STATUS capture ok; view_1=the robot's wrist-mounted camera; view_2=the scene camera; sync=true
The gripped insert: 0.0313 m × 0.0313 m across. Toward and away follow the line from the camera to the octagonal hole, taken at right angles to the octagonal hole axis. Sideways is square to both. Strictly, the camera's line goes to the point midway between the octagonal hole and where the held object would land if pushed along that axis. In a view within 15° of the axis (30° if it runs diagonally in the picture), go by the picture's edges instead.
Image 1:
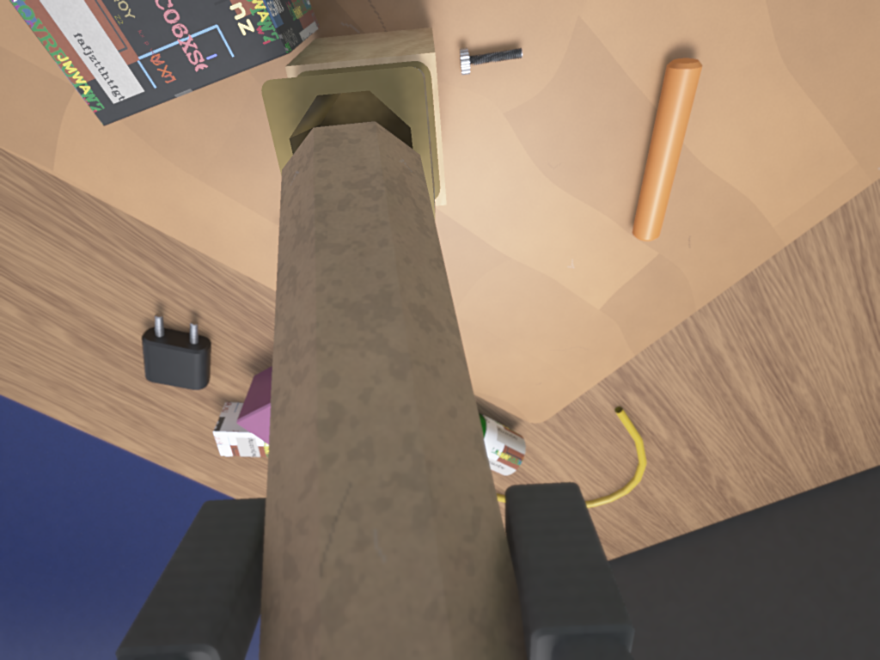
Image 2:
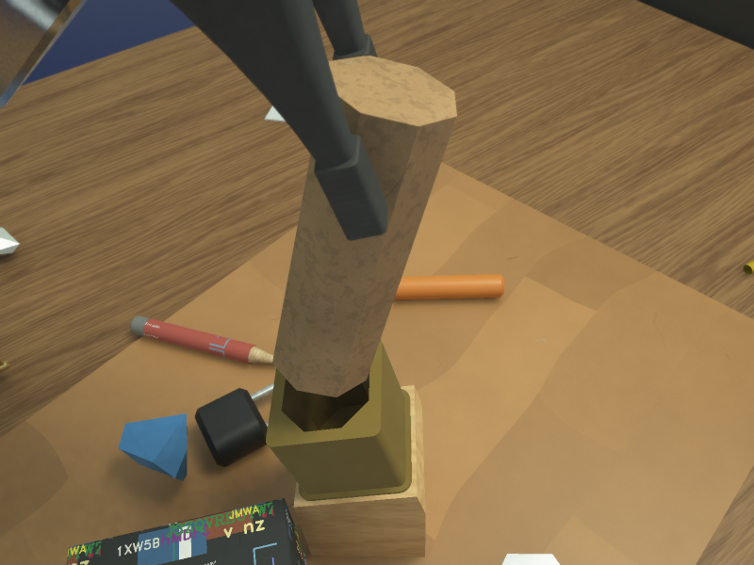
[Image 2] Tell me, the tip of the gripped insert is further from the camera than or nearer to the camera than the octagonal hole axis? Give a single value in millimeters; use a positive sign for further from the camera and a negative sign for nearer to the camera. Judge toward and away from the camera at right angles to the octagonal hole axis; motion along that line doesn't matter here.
0.4
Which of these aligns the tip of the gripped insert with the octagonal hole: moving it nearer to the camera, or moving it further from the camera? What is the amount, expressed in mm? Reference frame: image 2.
0.4 mm nearer
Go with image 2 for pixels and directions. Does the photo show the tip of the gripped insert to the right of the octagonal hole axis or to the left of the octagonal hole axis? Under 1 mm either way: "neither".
Right
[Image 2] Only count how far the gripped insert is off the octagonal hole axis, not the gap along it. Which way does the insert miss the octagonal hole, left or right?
right
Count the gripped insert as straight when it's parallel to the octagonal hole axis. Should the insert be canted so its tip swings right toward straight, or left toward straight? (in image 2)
Right
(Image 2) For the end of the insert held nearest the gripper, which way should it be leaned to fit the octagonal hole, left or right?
left
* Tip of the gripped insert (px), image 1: (356,185)
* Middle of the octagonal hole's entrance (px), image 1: (354,159)
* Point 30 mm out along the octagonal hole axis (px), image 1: (333,183)
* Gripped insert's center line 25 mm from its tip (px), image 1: (363,262)
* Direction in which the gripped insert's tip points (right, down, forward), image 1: [-0.16, -0.82, 0.56]
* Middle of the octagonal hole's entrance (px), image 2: (325,389)
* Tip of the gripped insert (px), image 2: (321,356)
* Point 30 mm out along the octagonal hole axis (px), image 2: (297,339)
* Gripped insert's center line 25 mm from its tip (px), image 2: (335,304)
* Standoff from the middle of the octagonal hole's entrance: 16.3 mm
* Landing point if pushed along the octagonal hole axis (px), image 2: (335,382)
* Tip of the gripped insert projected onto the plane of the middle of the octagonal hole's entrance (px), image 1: (364,173)
